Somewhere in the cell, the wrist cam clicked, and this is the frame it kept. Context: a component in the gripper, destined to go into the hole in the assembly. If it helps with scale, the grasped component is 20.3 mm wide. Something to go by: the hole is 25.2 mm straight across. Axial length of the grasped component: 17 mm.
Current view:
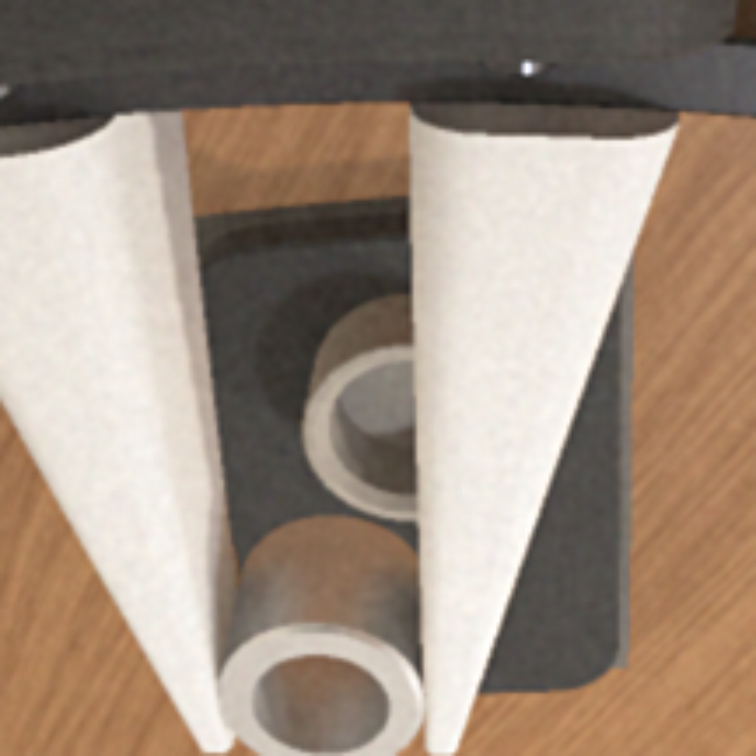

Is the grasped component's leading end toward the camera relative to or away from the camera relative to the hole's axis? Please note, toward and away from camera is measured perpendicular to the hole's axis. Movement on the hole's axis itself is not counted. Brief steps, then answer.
Leading end at (335, 592), hole at (409, 437)
Gap along the axis ≈ 65.9 mm
Pushed straight in, it lands at (379, 302)
Its miss has a component of 131.1 px toward the camera
Scale that way ≈ 5.71 px/mm
Offset = 131.1 / 5.71 = 23.0 mm
So: Toward
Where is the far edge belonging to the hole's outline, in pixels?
(400, 502)
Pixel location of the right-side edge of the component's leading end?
(430, 602)
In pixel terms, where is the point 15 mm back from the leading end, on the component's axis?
(322, 689)
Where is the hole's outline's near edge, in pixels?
(418, 368)
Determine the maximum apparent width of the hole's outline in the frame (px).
165 px
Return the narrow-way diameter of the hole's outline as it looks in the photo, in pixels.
134 px
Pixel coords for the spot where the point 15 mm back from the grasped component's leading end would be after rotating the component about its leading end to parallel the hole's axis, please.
(322, 689)
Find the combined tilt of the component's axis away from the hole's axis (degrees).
0°
